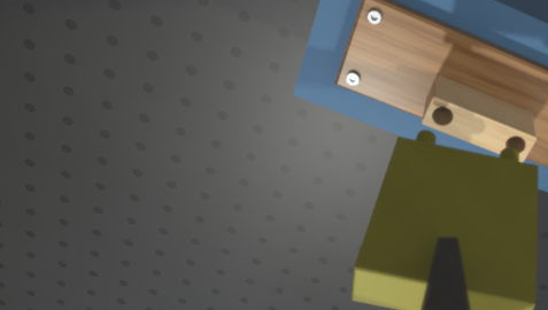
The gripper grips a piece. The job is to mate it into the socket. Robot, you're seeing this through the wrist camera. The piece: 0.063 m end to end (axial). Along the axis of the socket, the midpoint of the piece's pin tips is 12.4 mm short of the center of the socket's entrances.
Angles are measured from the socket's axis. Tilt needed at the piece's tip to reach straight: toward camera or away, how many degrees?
Away, 5.4°
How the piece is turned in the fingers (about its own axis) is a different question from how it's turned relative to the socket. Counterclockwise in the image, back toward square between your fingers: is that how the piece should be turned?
Yes
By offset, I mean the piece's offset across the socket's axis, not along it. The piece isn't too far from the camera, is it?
No, it isn't.
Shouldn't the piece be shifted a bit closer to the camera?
No
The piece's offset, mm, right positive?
-3.5 mm
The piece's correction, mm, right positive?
3.5 mm
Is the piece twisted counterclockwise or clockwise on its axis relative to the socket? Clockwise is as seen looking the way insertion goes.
Counterclockwise
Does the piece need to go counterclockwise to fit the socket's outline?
No
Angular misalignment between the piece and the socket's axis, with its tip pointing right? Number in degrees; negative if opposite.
4.7
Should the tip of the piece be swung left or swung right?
It should be swung left.
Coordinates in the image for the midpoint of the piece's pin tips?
(468, 145)
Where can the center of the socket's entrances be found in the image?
(479, 130)
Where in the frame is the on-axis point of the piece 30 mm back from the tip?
(457, 209)
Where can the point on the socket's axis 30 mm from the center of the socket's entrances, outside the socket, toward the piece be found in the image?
(479, 181)
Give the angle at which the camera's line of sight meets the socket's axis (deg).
29.5 degrees
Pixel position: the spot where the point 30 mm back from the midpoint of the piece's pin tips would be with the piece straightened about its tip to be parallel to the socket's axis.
(466, 202)
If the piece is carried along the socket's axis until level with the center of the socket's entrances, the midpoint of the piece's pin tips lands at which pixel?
(469, 126)
